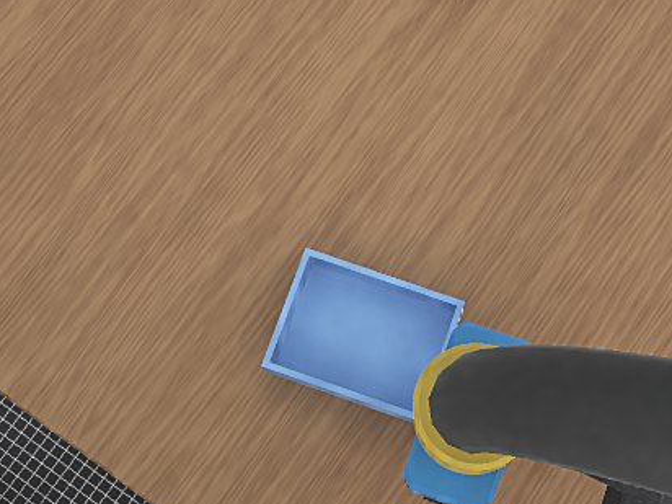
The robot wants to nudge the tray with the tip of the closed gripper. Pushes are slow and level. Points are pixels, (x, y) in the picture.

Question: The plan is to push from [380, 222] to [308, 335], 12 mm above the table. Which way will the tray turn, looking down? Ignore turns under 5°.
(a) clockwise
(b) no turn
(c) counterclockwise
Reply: c
